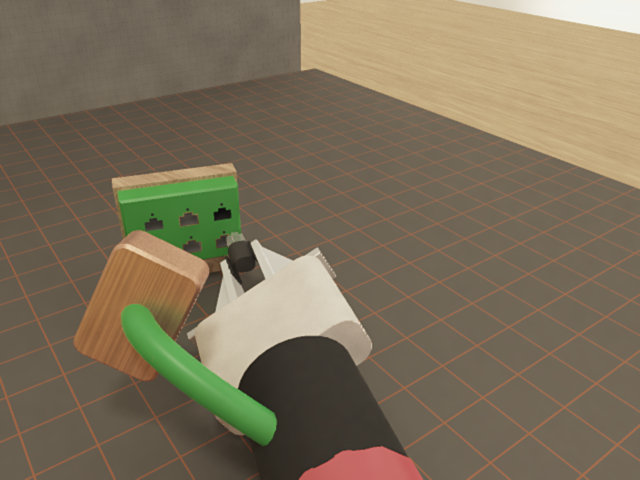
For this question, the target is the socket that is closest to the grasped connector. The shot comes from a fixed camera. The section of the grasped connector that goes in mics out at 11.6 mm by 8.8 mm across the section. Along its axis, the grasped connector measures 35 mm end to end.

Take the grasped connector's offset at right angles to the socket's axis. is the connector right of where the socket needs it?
yes

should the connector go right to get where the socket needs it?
no
